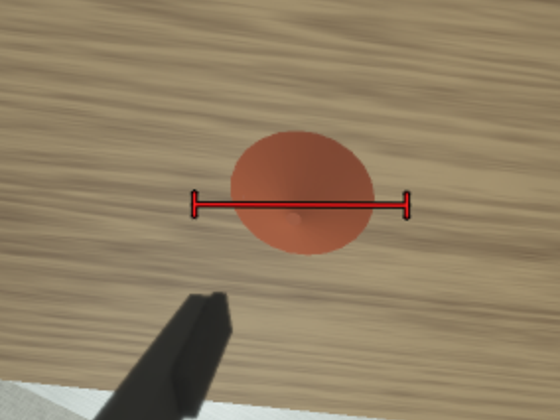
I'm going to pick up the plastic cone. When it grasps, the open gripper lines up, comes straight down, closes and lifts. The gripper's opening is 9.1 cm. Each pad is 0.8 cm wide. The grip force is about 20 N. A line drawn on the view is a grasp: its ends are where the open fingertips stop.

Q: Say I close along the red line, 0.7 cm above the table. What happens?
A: It slips out of the fingers as they lift.
